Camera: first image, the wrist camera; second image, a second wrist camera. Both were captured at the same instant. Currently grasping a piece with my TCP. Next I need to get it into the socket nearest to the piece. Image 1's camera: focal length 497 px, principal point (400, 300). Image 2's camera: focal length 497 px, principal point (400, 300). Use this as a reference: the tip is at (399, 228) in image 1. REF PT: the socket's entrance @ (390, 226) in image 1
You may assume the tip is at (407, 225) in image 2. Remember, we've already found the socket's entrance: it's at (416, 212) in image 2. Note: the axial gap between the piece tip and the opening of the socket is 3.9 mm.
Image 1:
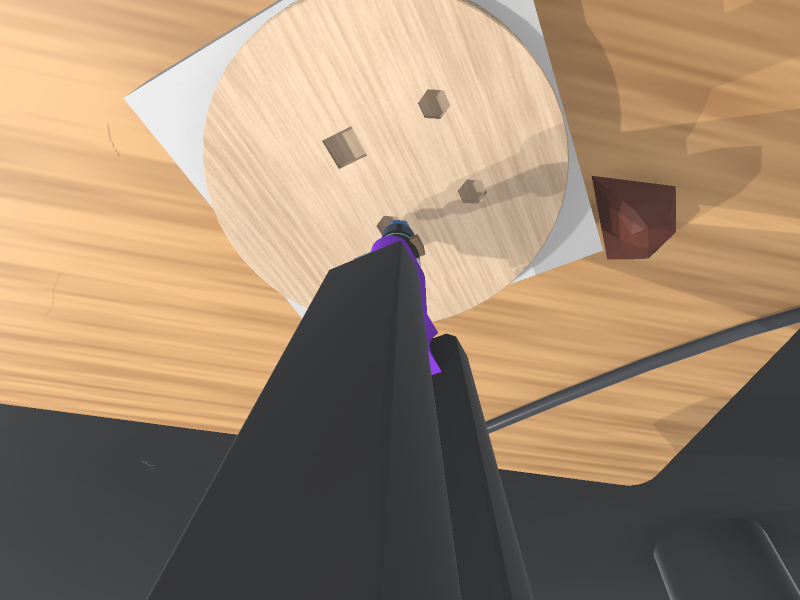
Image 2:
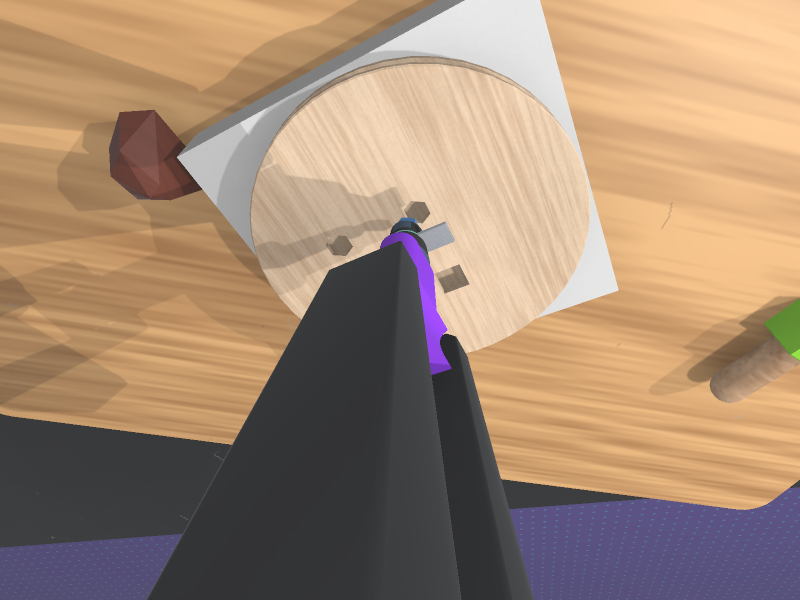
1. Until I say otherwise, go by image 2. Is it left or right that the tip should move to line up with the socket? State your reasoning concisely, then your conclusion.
Tip at (407, 225), socket at (416, 212)
Gap along the axis ≈ 3.9 mm
Pushed straight in, it lands at (407, 218)
Its miss has a component of 9.5 px left
Scale that way ≈ 3.67 px/mm
Offset = 9.5 / 3.67 = 2.6 mm
So: right
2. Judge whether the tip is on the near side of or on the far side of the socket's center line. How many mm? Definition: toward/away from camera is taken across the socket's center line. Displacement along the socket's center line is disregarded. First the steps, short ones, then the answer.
Image 2: tip at (407, 225), socket at (416, 212)
Image 1: tip at (399, 228), socket at (390, 226)
Let g be the gap along the axis, d the offset away from image 2's camera, and s the offset to the right in image 2
s ≈ -2.6 mm
In image 2 it looks 3.4 mm out along the axis: 0.48 g + 0.87 d + 0.02 s = 3.4
In image 1 it looks 0.3 mm out along the axis: 0.51 g - 0.86 d + 0.07 s = 0.3
Solving: g = 4.0 mm, d = 1.8 mm
So: far side, 1.8 mm
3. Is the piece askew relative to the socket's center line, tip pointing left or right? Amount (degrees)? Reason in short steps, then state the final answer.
Tip at (407, 225)
10 mm back along its center line: (407, 246)
If it were straight, that would be at (407, 246)
The difference has a component of 0.1 px left
At about 3.97 px/mm, that's 0.1 / 3.97 = 0.0 mm
Its tail end leans asin(0.0 / 10) = 0° that way
So: 0°
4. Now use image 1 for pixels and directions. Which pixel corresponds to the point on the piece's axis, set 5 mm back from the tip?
(399, 238)
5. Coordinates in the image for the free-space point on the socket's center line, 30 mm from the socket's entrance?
(387, 293)
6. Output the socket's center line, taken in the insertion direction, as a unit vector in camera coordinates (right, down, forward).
[0.01, -0.63, 0.78]
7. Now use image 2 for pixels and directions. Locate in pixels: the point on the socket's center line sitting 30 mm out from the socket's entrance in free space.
(419, 278)
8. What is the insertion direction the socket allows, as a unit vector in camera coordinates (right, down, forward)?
[0.01, -0.63, 0.78]
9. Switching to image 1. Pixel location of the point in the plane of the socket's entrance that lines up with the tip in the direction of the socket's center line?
(399, 221)
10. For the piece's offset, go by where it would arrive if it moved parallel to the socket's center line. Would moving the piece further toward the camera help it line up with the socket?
No
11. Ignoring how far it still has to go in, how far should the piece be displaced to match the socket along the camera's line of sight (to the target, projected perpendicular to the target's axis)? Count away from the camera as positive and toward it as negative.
+1.9 mm
